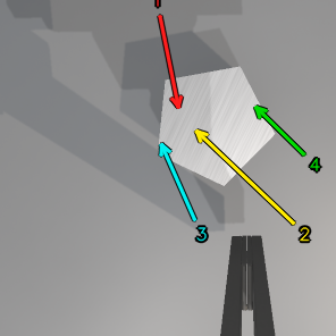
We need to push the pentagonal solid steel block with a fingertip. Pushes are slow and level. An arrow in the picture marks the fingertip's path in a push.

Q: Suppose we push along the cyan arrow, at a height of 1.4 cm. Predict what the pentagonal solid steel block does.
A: It slides, and turns clockwise by about 30° (seen from above).
